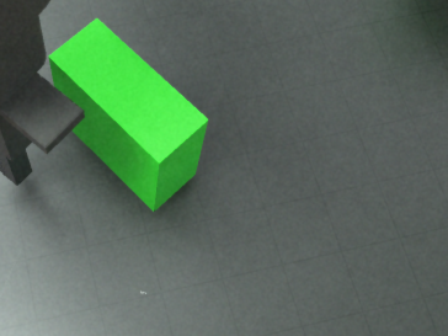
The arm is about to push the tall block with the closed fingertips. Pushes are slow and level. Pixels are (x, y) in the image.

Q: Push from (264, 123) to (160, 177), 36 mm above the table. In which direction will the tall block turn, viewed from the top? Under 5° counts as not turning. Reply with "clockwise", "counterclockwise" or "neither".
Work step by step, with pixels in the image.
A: In the image, it goes mostly left.
The center of mass is at (126, 119). Projected to the push's height, it's at (126, 113).
The push's line passes below the center of mass.
Pushing left, below the center of mass, turns it clockwise.
Answer: clockwise
